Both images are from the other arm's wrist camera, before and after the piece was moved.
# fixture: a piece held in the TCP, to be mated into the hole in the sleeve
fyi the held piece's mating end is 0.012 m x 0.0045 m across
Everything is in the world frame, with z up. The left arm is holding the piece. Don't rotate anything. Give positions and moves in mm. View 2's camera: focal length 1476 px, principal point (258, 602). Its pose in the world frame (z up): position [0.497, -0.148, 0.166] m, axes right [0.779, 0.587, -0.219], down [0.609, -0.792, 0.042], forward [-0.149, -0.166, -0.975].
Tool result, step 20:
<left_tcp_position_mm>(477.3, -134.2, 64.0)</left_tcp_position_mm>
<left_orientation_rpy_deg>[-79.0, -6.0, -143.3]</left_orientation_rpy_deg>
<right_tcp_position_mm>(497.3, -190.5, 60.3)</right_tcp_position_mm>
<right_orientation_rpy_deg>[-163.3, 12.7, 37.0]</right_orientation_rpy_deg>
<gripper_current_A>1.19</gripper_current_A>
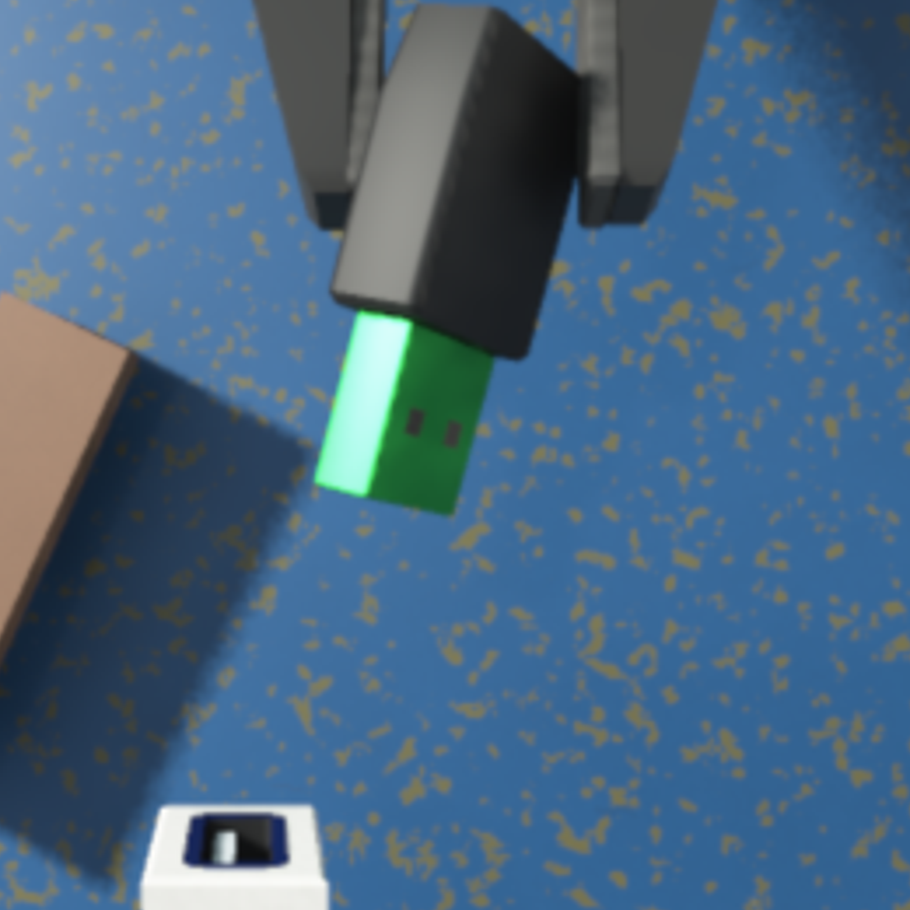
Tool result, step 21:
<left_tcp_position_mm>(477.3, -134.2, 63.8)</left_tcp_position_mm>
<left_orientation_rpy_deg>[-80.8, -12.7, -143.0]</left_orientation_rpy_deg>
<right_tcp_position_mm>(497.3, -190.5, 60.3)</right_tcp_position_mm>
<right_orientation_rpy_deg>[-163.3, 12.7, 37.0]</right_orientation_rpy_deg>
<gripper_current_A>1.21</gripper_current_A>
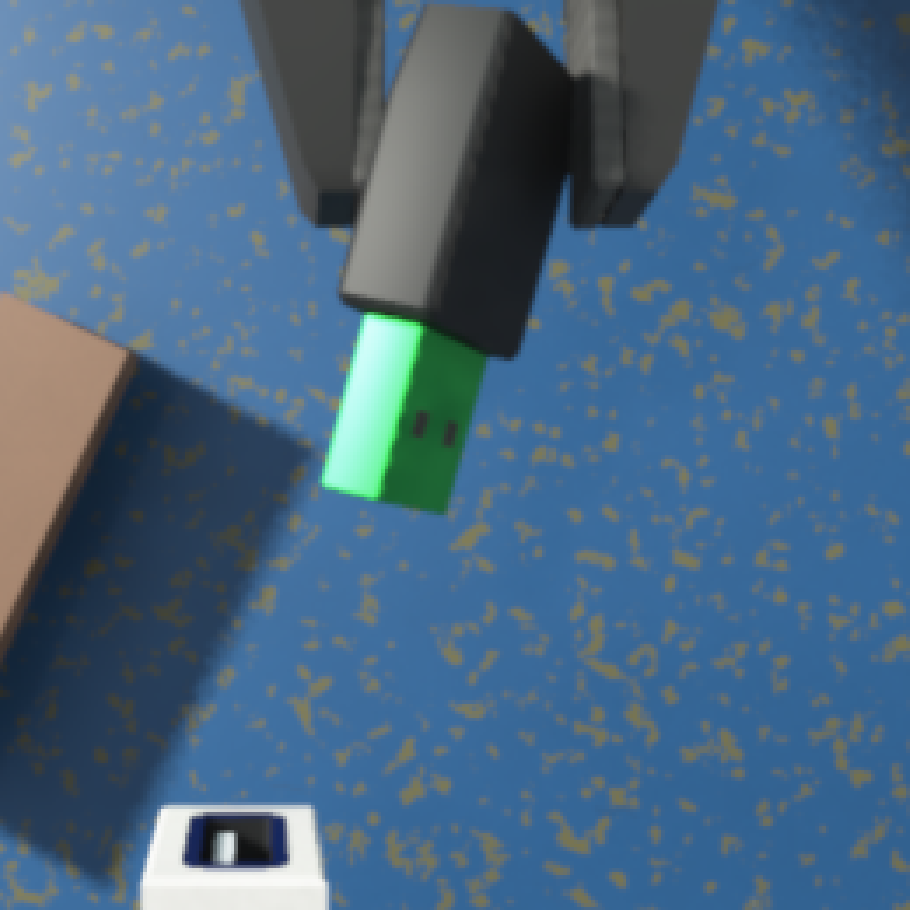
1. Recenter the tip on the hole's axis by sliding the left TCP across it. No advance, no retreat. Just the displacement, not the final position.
(-8.1, -6.1, 2.3)

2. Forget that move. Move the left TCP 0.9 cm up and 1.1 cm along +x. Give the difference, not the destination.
(11.0, 0.0, 9.0)
